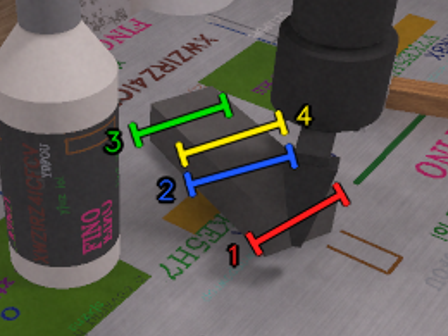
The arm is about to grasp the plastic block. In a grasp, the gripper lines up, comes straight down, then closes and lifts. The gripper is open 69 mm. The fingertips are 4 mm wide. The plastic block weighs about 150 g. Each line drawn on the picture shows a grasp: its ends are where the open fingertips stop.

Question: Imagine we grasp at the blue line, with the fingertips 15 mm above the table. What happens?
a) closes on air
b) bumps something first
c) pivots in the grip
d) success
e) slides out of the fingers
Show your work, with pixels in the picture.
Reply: Open fingertips: (189, 184) and (291, 156)
Way in: clear.
The fingers overlap it by 13 mm from their tips.
Width at the pads: 45 mm
Once gripped, the pads press on it head-on.
Weight: about 150 g
Center of mass: (236, 164), 8 mm horizontally from the middle of where it's gripped
The pads can hold that.
Answer: d
